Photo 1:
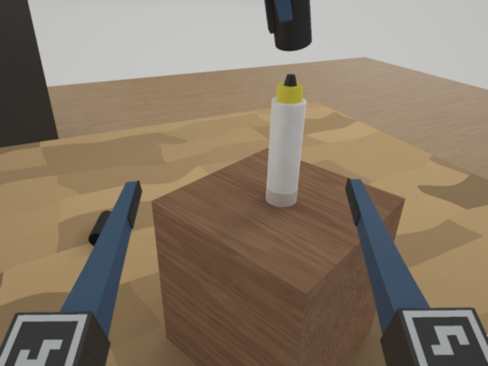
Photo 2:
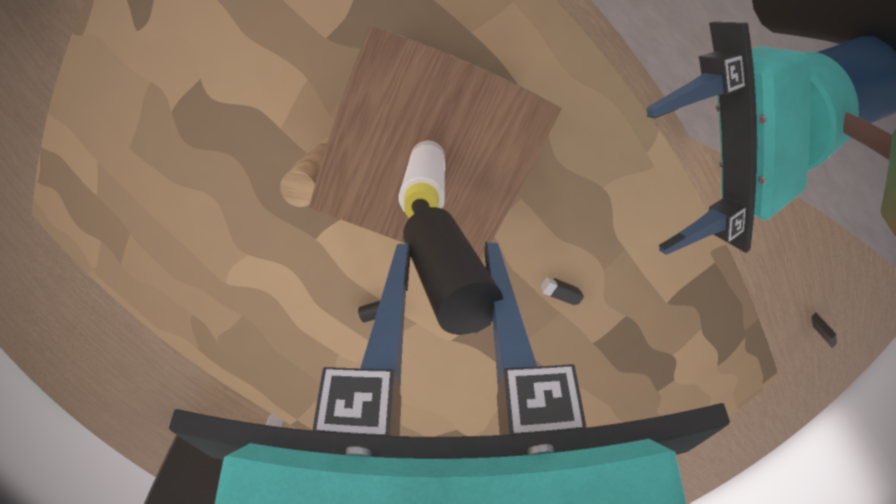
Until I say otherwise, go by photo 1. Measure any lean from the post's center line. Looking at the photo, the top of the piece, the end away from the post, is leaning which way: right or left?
left
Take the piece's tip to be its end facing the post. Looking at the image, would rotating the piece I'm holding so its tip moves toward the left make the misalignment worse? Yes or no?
No
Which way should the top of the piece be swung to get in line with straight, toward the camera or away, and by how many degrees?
Away from the camera, 16°
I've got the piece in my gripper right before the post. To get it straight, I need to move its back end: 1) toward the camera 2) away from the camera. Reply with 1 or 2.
2
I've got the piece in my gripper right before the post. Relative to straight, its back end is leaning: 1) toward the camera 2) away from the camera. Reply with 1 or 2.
1
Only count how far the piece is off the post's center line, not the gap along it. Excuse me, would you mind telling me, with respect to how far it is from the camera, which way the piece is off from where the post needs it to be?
Too near the camera
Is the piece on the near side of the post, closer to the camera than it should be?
Yes
